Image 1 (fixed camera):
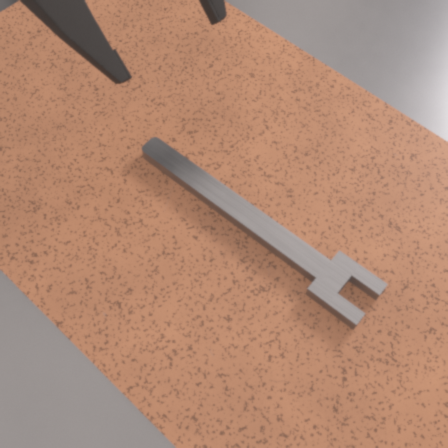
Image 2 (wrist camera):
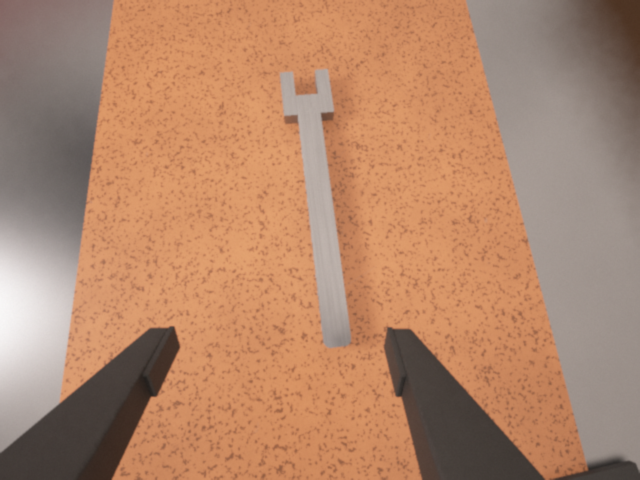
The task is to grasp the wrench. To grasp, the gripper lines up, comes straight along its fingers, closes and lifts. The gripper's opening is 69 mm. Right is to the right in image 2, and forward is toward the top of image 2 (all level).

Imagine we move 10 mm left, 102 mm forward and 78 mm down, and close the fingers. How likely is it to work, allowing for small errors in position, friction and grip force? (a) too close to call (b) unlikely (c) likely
c

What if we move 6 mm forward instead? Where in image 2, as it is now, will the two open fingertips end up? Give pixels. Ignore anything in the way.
(180, 318) and (384, 319)

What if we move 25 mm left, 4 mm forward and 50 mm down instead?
(169, 325) and (310, 325)
